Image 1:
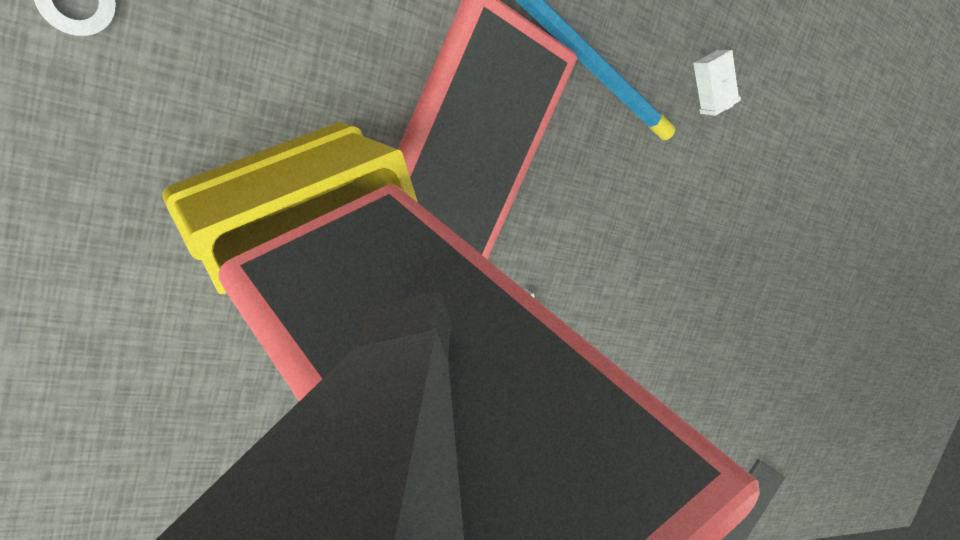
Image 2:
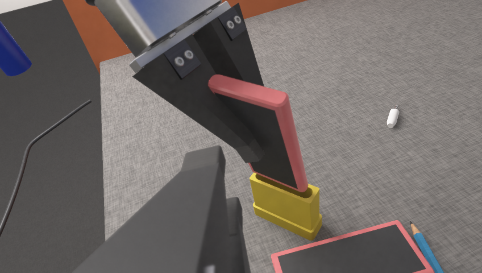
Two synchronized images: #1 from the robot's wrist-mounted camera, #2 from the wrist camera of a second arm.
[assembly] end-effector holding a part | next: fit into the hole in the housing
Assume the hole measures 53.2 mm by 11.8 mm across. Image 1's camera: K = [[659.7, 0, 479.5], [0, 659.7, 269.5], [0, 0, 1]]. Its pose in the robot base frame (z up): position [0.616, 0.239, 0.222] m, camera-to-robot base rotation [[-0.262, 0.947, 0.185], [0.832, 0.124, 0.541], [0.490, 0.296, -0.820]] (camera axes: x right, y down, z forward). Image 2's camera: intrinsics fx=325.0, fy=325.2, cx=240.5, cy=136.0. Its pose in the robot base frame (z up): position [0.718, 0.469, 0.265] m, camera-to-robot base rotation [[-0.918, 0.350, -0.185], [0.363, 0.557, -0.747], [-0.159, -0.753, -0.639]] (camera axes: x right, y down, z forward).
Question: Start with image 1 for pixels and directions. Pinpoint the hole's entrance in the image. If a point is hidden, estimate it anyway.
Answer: (313, 219)
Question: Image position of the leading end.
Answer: (314, 234)
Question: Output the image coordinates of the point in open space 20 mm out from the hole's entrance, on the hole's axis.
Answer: (336, 238)
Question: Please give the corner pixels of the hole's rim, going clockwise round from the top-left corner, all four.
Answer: (206, 240), (394, 163), (406, 201), (226, 280)
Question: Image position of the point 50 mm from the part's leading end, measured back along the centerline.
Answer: (417, 345)
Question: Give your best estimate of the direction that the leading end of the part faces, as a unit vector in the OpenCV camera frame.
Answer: [-0.59, -0.50, 0.63]
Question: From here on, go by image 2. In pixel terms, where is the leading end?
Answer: (279, 177)
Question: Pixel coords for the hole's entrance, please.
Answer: (283, 183)
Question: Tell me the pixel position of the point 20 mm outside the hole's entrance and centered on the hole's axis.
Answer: (281, 167)
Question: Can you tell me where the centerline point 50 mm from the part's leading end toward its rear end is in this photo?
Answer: (267, 147)
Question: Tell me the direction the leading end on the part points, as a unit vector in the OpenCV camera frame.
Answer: [0.26, 0.53, 0.80]
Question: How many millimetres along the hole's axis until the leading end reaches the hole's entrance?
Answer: 8 mm
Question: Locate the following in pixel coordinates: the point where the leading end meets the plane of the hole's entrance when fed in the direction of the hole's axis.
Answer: (279, 183)
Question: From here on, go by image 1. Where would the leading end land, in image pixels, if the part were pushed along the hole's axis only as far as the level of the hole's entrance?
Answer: (306, 227)
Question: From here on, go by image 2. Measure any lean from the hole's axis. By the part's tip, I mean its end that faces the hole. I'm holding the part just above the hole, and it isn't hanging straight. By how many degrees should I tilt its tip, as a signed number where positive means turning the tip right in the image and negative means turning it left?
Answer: -6°
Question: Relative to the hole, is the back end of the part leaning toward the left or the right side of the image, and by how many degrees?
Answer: Toward the left side, 6 degrees
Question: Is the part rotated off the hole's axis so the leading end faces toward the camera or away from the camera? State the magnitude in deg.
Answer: Away, 16°
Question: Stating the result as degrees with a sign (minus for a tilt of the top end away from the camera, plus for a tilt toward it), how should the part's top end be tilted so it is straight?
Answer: -16°
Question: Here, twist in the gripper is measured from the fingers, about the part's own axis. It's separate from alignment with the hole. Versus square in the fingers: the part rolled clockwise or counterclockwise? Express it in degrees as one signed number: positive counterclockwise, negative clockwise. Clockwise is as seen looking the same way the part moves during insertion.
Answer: 0
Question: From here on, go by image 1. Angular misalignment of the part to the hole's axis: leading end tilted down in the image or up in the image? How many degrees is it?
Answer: Up, 15°
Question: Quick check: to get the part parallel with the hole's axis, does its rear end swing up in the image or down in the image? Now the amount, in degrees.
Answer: Up, 15°
